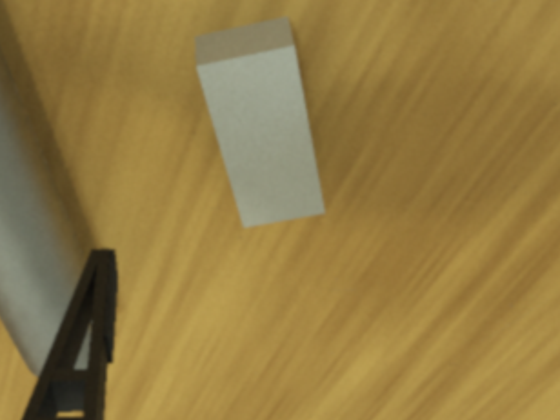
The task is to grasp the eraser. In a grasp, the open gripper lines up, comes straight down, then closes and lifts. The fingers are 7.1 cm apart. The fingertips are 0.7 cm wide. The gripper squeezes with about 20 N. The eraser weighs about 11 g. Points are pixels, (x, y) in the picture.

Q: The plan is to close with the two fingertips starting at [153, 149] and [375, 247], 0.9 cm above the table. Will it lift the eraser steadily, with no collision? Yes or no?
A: No
